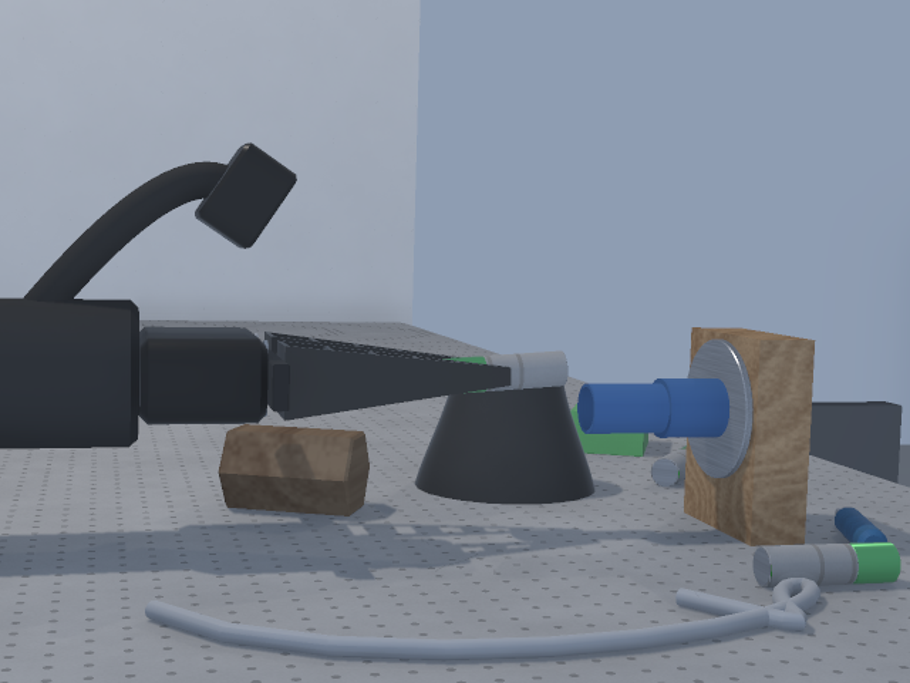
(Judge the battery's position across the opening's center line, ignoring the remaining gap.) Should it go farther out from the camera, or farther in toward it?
Farther in toward the camera, 10 mm.

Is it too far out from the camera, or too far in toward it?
Too far out from the camera, 10 mm.

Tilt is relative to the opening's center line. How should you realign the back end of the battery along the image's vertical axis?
Tilt it up

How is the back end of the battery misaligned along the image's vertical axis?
Tilted down

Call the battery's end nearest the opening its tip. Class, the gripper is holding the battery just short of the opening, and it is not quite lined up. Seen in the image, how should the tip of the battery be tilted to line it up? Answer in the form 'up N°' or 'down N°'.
down 4°

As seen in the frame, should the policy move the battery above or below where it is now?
Below

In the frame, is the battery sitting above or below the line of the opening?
Above

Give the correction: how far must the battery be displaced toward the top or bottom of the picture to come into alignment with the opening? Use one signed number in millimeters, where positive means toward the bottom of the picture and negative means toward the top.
+16 mm
